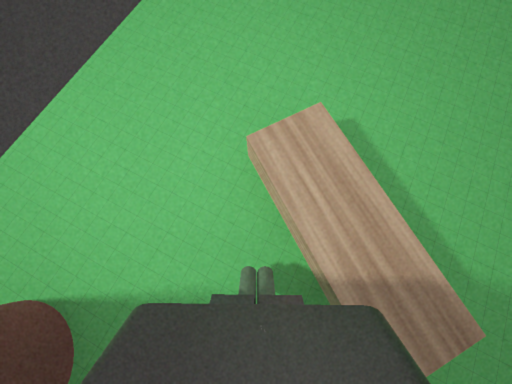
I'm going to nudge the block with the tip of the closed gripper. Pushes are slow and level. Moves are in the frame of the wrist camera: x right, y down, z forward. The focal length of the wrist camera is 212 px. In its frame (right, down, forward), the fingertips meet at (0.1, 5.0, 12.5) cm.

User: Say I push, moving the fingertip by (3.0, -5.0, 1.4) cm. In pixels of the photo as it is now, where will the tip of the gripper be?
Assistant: (302, 192)

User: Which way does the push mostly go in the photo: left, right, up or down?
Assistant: up

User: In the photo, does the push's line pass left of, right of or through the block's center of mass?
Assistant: Left of it

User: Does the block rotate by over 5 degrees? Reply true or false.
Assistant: true
